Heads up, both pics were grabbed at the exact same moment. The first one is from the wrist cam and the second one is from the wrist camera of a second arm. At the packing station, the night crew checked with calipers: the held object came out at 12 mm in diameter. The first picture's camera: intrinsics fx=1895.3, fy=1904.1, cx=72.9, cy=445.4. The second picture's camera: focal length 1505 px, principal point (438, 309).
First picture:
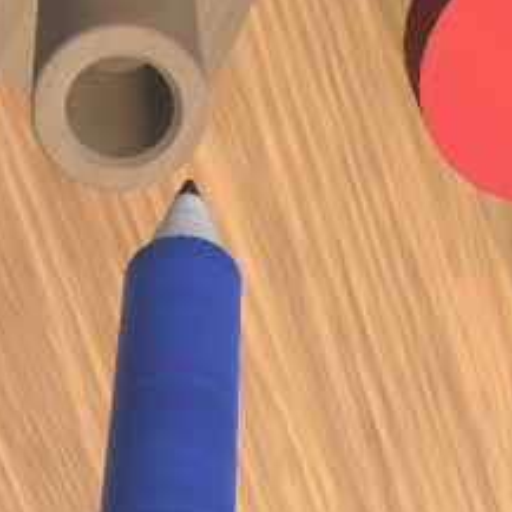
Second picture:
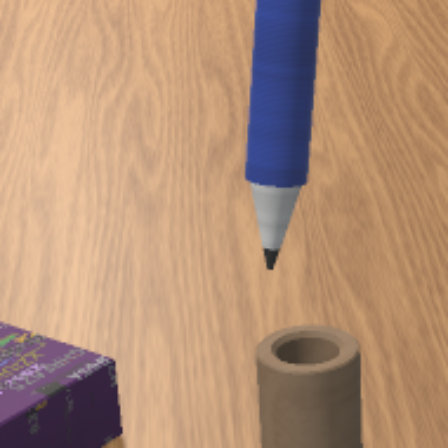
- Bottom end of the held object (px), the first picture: (189, 183)
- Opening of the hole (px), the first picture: (119, 111)
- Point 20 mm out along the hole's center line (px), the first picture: (122, 184)
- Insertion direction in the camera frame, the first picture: [0.01, -0.54, 0.84]
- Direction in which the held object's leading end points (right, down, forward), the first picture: [0.08, -0.66, 0.74]
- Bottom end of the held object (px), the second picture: (270, 268)
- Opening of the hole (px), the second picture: (307, 347)
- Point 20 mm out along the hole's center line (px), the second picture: (303, 255)
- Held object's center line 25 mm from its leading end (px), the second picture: (278, 143)
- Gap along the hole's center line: 16 mm
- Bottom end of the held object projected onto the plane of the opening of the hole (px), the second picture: (274, 340)
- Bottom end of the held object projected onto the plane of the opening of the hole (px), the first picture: (183, 125)
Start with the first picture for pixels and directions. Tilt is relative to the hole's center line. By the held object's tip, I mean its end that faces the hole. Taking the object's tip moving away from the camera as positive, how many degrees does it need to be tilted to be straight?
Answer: 9°
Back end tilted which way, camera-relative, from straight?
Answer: Away from the camera.
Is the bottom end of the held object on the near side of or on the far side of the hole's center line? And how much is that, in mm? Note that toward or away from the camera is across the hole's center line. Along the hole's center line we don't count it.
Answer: 2 mm to the far side
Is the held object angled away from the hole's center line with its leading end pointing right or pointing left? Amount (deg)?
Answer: 5° right
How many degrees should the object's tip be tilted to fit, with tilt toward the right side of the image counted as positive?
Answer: -5°
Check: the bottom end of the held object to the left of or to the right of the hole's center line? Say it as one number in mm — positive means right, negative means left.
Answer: 7
